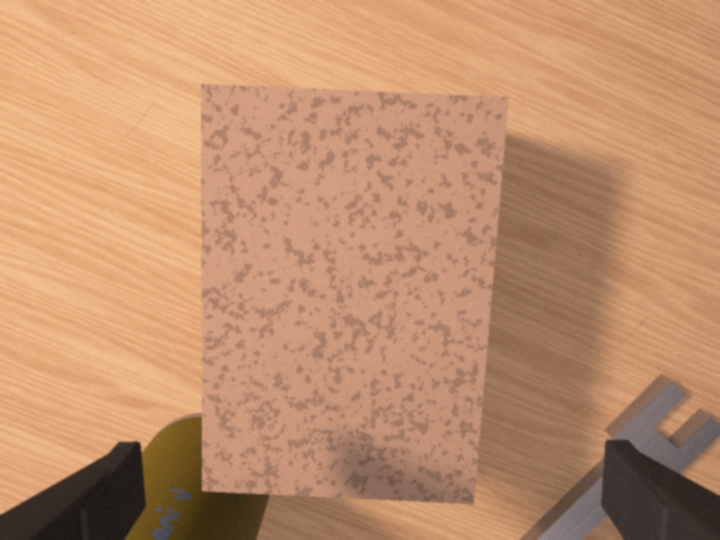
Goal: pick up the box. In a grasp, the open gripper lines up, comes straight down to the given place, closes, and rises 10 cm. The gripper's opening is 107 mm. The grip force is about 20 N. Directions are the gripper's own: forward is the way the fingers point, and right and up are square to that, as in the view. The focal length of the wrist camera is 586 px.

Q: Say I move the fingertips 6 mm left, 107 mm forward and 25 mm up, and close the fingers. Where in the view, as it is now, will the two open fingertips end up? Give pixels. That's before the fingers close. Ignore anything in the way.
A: [224, 280] and [487, 278]

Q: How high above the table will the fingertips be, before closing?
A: 39 mm

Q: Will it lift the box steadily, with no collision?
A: Yes
